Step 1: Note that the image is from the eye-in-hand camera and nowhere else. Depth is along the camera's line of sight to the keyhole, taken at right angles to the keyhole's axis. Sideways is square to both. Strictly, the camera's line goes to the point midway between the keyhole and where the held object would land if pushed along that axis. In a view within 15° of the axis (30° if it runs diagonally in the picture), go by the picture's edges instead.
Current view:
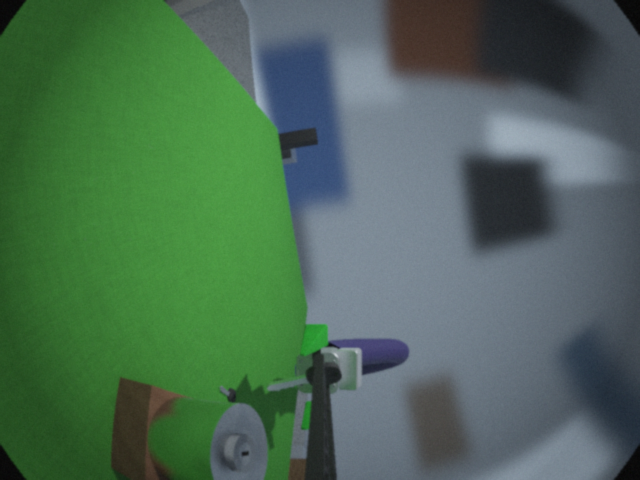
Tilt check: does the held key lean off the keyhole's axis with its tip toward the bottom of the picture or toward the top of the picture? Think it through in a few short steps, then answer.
Tip at [267, 388]
30 mm back along its center line: [316, 377]
If it were straight, that would be at [317, 385]
The difference has a component of 8.5 px toward the top of the picture
At about 1.67 px/mm, that's 8.5 / 1.67 = 5.1 mm
Its rear end leans asin(5.1 / 30) = 10° that way, so its tip points toward the bottom of the picture
Answer: down
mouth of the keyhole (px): [245, 453]
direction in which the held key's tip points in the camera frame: [-0.95, 0.31, -0.02]
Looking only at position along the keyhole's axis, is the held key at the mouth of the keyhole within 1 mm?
no
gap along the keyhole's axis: 15.0 mm
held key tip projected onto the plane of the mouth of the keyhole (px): [245, 388]
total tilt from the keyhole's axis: 10°
